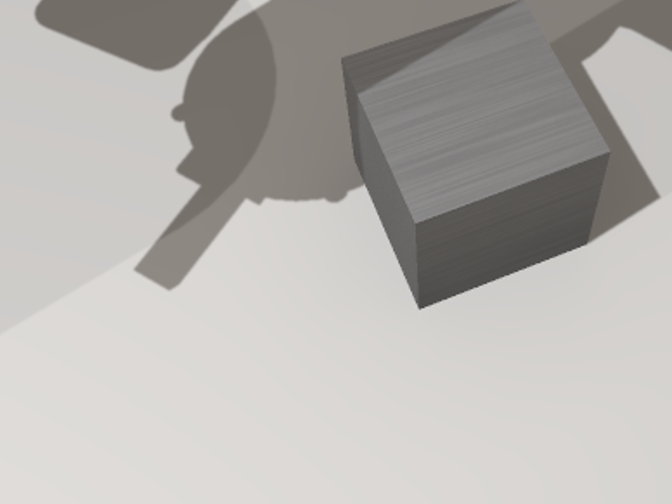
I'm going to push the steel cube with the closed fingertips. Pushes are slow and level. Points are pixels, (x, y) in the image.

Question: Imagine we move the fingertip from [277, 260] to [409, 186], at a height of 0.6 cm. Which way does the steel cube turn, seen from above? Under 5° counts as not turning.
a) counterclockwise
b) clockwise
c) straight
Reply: b
